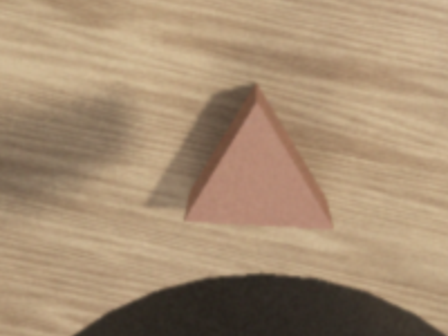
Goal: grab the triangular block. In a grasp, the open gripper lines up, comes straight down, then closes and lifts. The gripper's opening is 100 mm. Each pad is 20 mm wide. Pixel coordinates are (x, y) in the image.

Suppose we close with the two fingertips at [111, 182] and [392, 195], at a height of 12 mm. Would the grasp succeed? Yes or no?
Yes
